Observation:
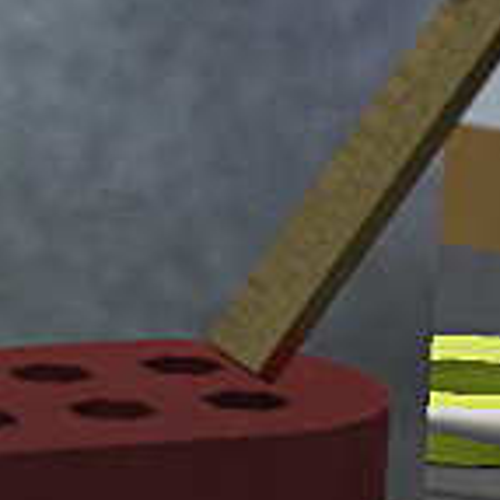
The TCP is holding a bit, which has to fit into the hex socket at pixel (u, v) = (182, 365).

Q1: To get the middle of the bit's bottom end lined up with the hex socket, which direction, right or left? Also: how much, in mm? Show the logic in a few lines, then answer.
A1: Tip at [238, 364], hex socket at [182, 365]
Gap along the axis ≈ 2.4 mm
Pushed straight in, it lands at [237, 400]
Its miss has a component of 56.5 px right
Scale that way ≈ 15.12 px/mm
Offset = 56.5 / 15.12 = 3.7 mm
Final answer: left, 3.7 mm
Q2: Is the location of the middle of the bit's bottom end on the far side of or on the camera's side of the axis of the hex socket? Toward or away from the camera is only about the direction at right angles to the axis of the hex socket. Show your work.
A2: Tip at [238, 364], hex socket at [182, 365]
Gap along the axis ≈ 2.4 mm
Pushed straight in, it lands at [237, 400]
Its miss has a component of 32.5 px towards the camera
Scale that way ≈ 3.47 px/mm
Offset = 32.5 / 3.47 = 9.4 mm
Final answer: camera's side
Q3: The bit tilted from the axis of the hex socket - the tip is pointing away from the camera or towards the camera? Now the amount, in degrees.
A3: towards, 8°
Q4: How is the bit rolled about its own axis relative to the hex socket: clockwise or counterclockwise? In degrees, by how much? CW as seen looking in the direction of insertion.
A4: clockwise, 2°
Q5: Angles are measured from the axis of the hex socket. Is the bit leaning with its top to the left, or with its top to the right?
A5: Top to the right
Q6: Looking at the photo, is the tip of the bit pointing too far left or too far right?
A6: It's pointing too far left.
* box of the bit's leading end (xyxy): [207, 342, 270, 386]
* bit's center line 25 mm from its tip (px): [462, 45]
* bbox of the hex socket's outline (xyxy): [138, 355, 225, 375]
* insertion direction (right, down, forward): [-0.01, 0.97, 0.23]
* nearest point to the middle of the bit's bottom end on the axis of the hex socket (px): [183, 330]
